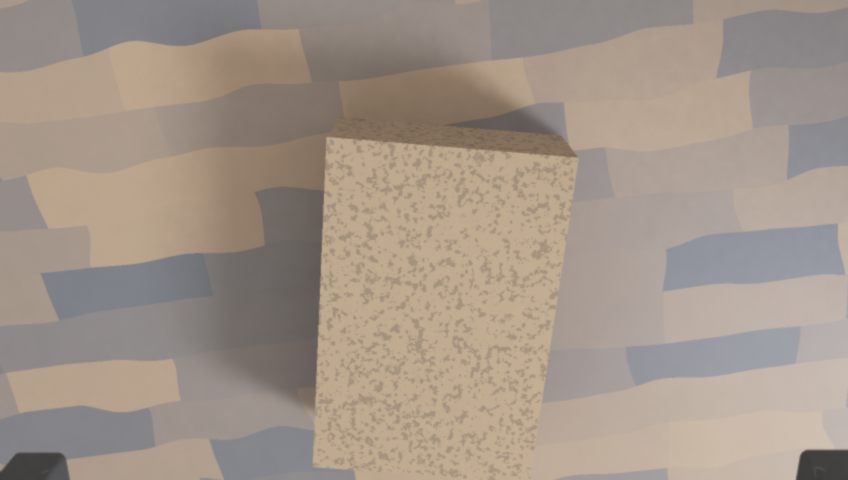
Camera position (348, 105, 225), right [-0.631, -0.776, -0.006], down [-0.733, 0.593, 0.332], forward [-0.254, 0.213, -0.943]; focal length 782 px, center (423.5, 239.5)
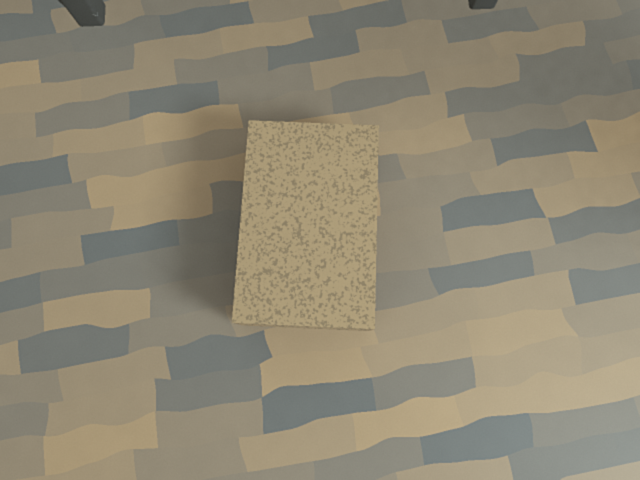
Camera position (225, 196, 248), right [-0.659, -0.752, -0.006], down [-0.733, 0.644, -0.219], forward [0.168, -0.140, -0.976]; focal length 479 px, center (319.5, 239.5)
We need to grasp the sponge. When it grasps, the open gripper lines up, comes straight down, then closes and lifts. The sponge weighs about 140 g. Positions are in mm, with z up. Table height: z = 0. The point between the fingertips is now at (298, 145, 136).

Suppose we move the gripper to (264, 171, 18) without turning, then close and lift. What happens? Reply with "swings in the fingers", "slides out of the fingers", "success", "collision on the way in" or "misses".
success

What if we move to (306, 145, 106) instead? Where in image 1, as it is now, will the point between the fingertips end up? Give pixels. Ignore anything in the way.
(402, 331)
